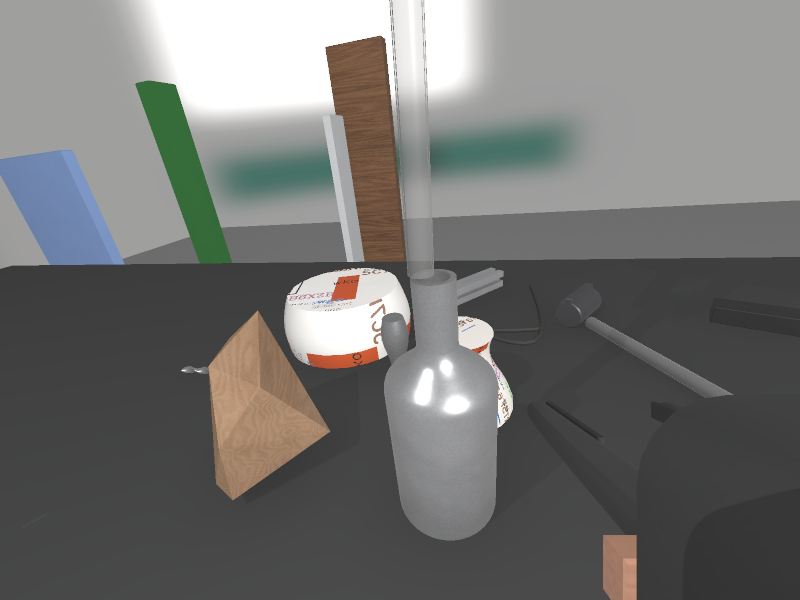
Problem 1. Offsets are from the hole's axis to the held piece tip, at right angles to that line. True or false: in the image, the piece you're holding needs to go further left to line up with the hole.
False
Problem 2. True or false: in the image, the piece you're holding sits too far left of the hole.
True
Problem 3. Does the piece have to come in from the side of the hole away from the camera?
Yes
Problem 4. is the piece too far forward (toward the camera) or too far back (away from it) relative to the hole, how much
too far back, 2 mm
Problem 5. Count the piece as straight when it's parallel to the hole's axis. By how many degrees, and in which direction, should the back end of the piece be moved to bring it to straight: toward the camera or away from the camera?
2°, toward the camera
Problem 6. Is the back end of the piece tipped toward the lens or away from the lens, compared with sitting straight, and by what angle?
Away from the lens, 2°
